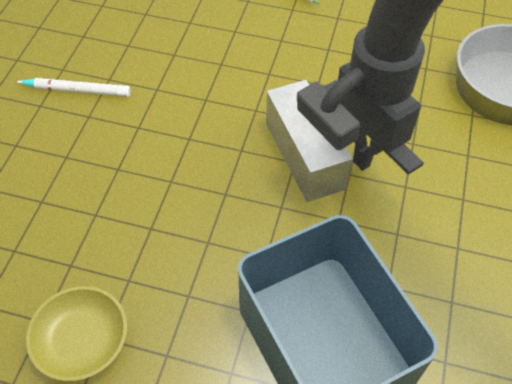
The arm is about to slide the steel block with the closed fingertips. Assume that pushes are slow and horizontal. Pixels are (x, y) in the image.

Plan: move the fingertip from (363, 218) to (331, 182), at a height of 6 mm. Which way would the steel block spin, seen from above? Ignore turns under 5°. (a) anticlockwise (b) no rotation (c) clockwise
b
